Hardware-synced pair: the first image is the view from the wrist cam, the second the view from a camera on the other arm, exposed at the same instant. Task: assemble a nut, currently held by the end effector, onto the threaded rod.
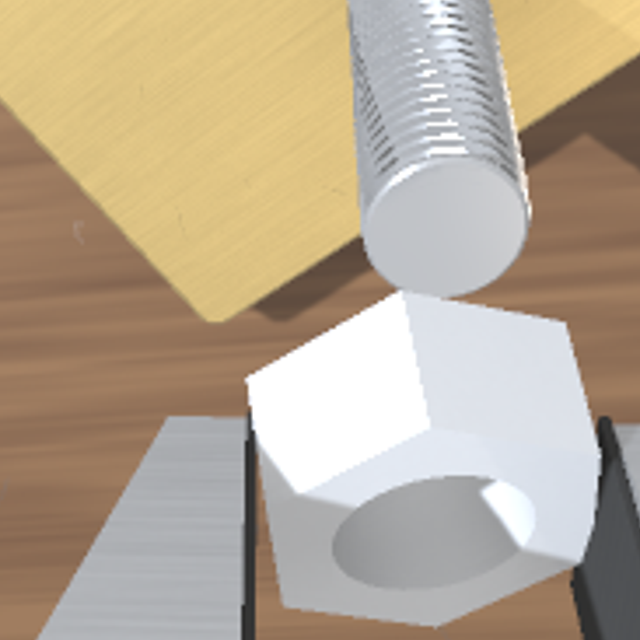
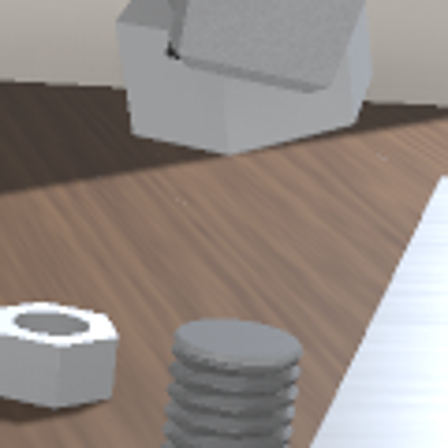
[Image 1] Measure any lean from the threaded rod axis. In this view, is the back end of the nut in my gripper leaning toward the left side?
No
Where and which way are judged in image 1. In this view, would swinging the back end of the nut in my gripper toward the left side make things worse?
No
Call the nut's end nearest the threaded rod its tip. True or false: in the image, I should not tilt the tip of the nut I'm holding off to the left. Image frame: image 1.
True
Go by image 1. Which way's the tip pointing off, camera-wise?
Toward the camera.
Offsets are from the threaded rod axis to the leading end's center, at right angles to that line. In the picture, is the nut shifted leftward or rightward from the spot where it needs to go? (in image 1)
It's shifted leftward.
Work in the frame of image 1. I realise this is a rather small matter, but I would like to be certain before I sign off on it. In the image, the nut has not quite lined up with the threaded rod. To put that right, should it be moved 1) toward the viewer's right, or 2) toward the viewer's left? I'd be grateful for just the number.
1
